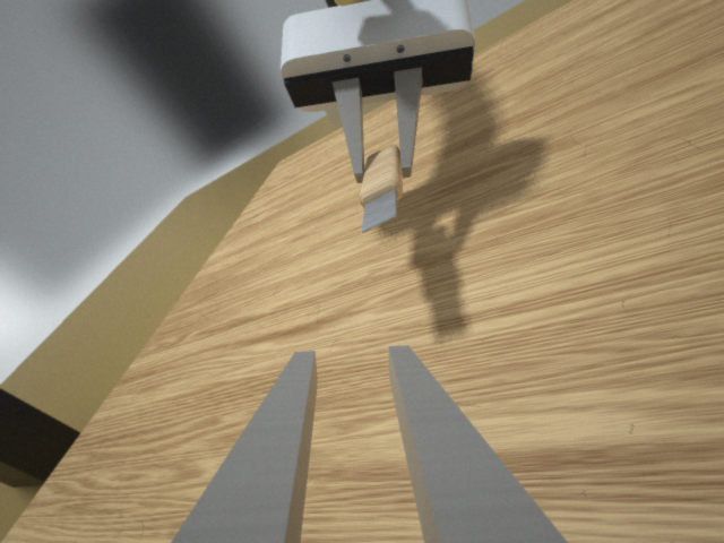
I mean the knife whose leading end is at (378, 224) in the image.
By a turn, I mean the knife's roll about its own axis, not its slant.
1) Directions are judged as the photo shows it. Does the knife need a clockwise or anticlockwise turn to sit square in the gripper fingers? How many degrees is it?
clockwise, 21.0°
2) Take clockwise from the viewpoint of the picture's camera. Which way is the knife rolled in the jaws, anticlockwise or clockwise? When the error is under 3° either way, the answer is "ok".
anticlockwise
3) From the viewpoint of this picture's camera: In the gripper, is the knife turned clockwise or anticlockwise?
anticlockwise
